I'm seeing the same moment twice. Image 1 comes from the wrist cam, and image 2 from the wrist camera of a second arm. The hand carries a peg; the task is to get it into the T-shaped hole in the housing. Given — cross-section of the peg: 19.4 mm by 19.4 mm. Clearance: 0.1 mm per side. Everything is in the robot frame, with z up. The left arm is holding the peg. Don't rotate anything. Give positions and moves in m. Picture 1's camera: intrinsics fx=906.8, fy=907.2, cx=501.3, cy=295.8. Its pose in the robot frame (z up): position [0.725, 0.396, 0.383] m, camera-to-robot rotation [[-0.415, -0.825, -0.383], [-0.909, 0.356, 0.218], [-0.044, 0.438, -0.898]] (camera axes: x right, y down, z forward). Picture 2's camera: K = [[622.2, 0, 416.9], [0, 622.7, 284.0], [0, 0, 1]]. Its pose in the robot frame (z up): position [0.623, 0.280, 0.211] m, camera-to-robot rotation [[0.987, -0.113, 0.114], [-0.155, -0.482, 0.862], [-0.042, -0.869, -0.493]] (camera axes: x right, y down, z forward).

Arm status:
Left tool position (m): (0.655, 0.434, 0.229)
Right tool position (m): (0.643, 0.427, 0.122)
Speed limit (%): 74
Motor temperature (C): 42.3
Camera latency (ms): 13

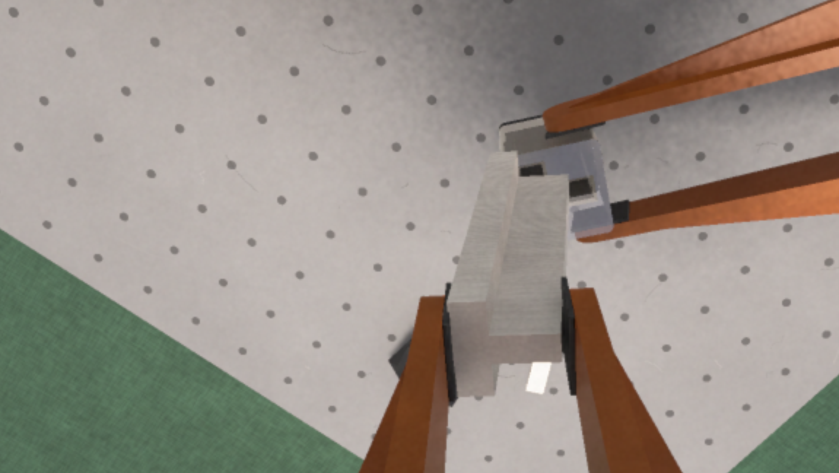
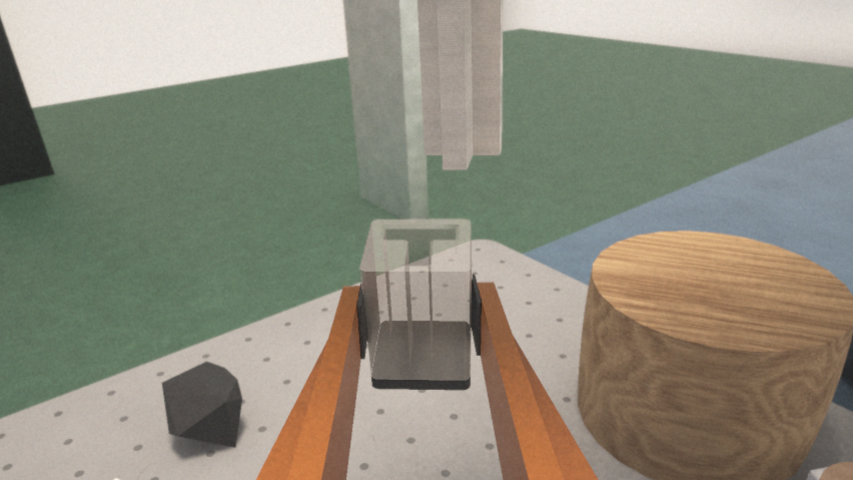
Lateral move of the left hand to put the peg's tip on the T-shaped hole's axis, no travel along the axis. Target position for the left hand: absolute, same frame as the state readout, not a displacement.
(0.643, 0.430, 0.229)
